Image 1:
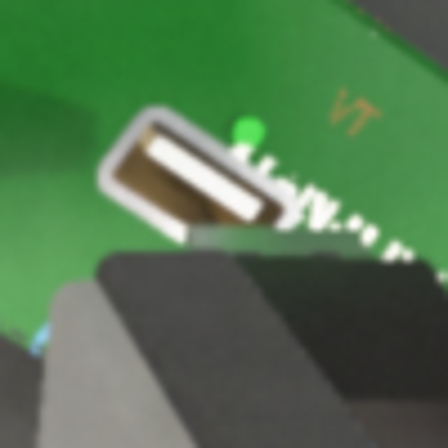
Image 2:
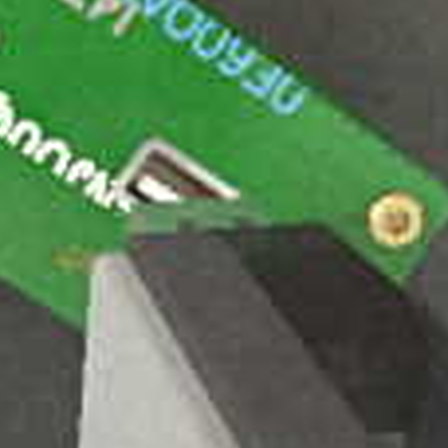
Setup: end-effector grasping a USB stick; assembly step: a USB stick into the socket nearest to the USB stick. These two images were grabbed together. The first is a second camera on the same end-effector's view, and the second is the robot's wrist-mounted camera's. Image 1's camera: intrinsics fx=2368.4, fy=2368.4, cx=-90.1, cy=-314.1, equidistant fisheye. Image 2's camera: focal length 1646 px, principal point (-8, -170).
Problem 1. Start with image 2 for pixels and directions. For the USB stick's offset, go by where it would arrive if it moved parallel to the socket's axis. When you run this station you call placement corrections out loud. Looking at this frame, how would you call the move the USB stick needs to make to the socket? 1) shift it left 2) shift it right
2

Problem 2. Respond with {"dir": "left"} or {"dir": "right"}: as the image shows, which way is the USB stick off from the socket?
{"dir": "left"}

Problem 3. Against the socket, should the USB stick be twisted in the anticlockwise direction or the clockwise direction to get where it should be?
clockwise

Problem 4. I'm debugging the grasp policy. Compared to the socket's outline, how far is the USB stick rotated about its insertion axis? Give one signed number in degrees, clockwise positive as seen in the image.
-33°

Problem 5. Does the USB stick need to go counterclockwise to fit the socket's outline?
No

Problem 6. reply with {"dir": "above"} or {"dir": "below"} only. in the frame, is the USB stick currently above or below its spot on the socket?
{"dir": "above"}

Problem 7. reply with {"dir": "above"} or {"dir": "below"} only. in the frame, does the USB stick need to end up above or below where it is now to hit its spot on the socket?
{"dir": "below"}

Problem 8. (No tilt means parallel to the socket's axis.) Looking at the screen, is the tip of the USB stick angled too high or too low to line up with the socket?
Too high

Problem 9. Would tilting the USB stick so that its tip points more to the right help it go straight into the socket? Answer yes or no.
yes

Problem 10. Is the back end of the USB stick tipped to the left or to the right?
right
